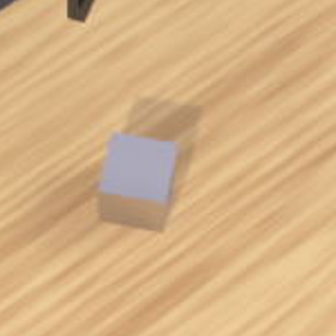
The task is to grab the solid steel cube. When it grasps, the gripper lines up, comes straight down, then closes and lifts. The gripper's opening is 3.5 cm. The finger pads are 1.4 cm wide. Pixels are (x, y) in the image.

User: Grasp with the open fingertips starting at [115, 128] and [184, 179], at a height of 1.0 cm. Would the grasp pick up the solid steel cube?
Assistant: No.
